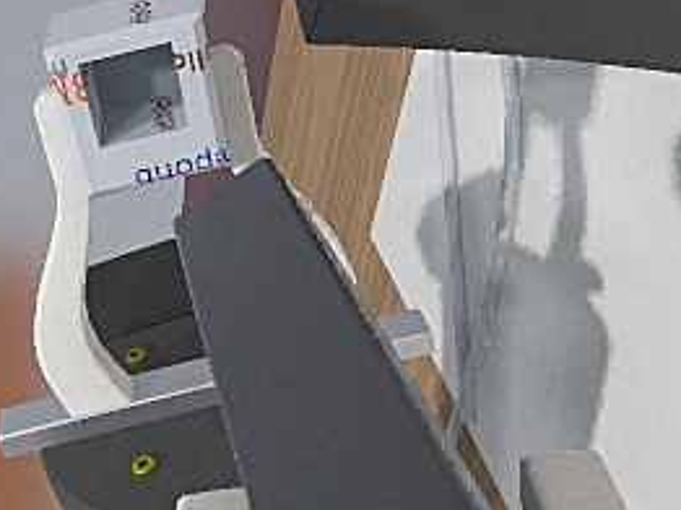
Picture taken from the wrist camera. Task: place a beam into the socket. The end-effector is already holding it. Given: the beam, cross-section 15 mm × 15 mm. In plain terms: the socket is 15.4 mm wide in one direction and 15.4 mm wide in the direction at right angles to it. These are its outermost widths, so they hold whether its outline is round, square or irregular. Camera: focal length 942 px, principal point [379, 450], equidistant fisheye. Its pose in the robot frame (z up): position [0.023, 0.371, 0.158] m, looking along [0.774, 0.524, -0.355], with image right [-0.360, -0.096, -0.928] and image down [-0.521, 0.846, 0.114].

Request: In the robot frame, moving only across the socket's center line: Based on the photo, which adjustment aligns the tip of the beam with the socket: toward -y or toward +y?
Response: -y
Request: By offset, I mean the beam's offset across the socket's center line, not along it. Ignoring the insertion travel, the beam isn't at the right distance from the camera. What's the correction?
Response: Bring it closer to the camera.
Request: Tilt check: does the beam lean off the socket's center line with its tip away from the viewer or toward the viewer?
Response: Away
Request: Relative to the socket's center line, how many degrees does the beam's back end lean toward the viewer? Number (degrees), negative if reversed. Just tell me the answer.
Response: 6
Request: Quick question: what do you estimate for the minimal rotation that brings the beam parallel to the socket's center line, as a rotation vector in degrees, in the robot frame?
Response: [0, 2, -6]
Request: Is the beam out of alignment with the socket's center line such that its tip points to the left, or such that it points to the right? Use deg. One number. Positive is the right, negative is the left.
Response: -3
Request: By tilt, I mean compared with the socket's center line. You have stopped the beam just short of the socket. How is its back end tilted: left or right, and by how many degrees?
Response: Right, 3°
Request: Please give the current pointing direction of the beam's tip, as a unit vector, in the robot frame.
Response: [1.00, -0.05, -0.08]
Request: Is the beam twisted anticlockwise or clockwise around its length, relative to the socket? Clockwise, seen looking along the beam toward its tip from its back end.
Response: Anticlockwise
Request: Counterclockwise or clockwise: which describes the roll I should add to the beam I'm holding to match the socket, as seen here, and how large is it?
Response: Clockwise, 23°.
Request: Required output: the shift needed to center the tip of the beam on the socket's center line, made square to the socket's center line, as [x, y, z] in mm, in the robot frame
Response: [0.9, -3.6, 13.8]
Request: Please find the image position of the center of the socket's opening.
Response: [134, 95]
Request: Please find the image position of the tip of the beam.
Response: [250, 231]
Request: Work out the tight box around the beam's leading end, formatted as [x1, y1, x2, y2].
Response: [168, 153, 328, 304]
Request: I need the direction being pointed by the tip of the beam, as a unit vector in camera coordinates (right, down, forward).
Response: [-0.28, -0.57, 0.77]
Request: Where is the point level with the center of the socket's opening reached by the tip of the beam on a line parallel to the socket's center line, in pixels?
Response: [217, 115]
